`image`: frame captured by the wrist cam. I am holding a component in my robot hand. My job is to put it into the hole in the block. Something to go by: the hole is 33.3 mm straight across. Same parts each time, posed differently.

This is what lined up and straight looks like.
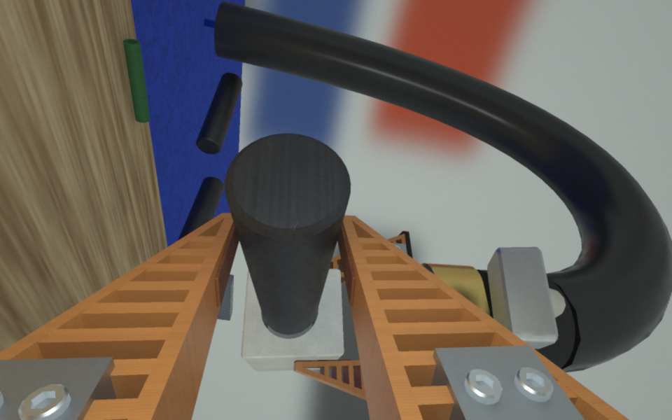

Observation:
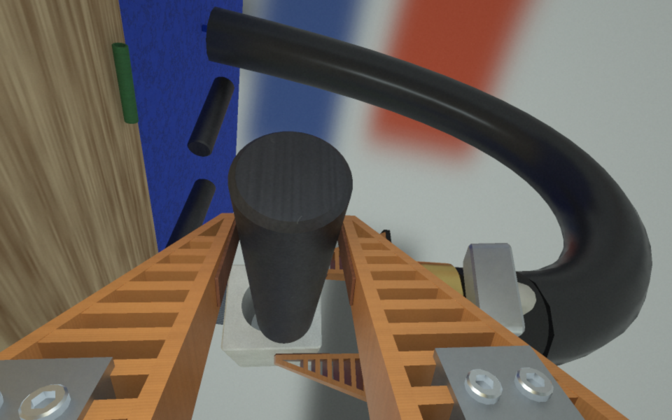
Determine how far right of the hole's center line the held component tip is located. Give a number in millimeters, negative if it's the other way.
10
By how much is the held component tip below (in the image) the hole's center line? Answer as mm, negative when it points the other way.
10
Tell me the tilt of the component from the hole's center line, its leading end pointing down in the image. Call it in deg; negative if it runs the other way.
2
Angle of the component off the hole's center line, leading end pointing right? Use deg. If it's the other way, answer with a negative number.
-1
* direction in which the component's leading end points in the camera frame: [-0.14, 0.50, 0.85]

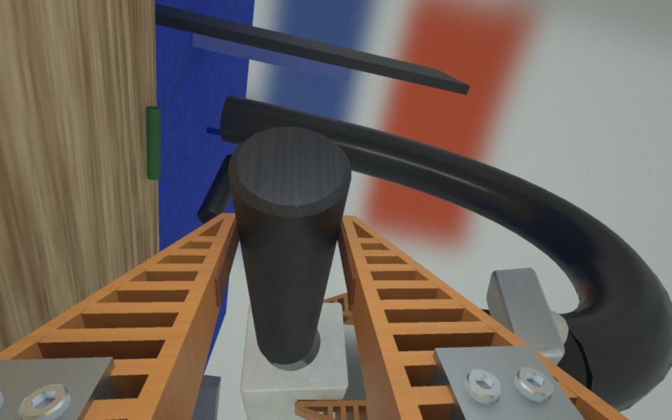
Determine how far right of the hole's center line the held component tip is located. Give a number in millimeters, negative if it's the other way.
-3
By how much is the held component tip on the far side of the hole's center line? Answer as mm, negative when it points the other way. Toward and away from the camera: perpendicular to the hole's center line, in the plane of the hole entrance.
-1
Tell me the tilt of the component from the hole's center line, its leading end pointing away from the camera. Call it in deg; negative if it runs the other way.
6
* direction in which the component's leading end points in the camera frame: [-0.13, 0.59, 0.79]
